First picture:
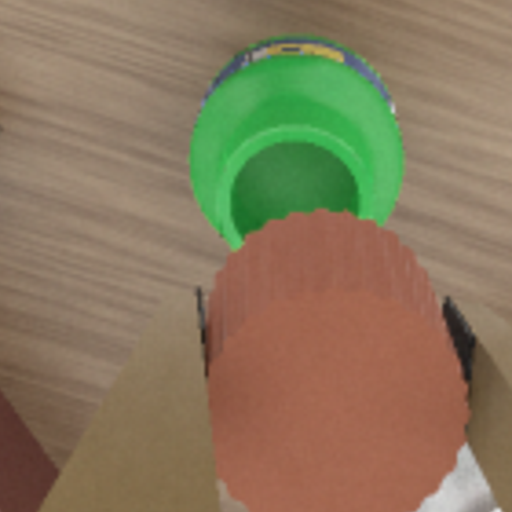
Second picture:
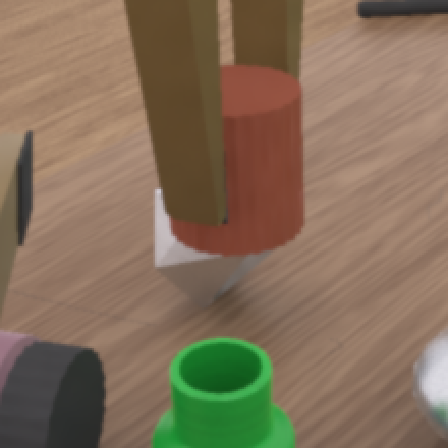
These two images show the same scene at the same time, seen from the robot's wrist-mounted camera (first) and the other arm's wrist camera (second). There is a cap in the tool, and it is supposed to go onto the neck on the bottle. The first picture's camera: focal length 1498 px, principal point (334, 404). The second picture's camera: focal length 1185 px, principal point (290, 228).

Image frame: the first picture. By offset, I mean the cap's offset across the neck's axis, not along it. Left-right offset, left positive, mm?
-4 mm

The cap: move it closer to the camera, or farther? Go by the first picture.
Closer

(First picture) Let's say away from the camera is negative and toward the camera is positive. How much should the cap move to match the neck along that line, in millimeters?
+3 mm

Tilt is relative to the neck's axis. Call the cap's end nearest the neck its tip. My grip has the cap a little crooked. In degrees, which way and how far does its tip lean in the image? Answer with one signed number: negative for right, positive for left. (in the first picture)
2°

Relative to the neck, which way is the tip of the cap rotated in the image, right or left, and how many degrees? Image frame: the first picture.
Left, 2 degrees

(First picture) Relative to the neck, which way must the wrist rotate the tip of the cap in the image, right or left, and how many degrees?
Right, 2 degrees

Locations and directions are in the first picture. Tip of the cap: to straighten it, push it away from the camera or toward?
Toward

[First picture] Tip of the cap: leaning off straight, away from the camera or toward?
Away
